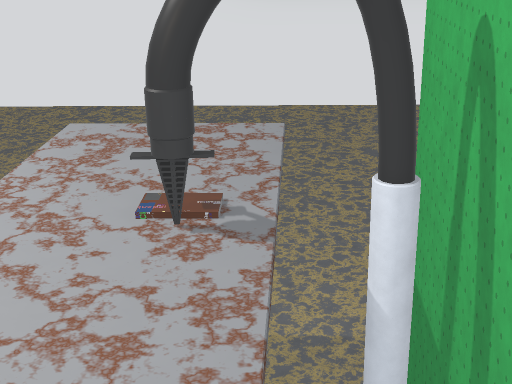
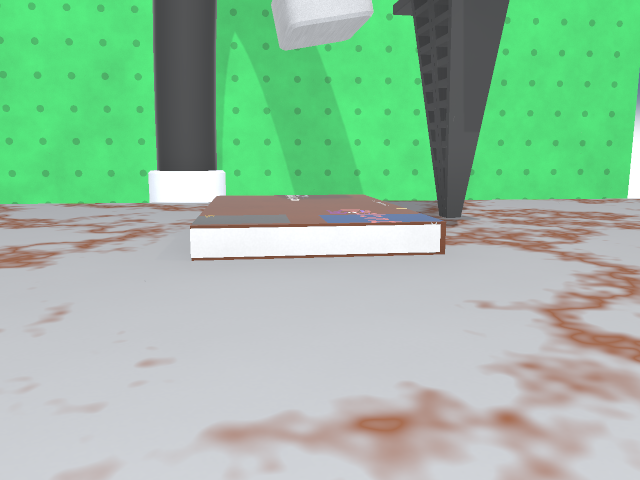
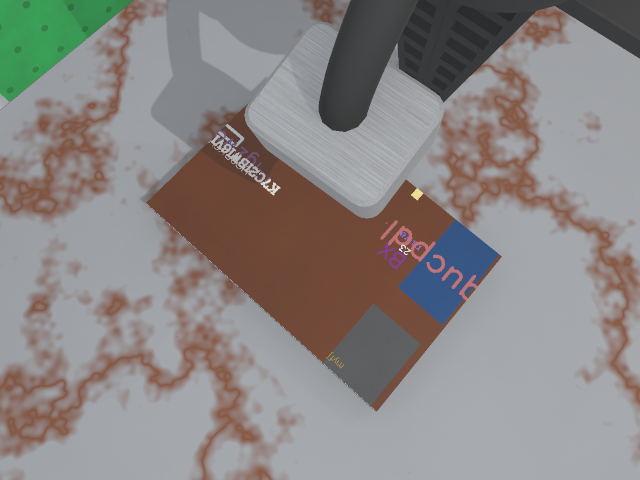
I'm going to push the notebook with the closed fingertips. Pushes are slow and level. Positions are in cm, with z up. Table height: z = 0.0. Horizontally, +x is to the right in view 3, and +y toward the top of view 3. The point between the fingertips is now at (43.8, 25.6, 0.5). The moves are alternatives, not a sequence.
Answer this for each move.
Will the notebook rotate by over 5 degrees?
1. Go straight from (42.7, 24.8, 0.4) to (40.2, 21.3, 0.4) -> No.
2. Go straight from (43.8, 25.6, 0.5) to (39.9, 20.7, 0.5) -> No.
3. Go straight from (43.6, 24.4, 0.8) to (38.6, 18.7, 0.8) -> No.
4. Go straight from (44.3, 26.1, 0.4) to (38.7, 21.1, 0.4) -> Yes.
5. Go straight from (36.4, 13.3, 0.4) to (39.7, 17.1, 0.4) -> Yes.
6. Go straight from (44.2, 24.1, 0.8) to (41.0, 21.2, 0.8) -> No.
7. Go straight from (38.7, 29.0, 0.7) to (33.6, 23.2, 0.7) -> Yes.
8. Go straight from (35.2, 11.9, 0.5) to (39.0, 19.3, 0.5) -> No.
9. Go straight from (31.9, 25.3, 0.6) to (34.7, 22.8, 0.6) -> No.
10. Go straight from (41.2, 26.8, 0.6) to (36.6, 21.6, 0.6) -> Yes.
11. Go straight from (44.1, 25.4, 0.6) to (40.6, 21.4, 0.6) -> No.
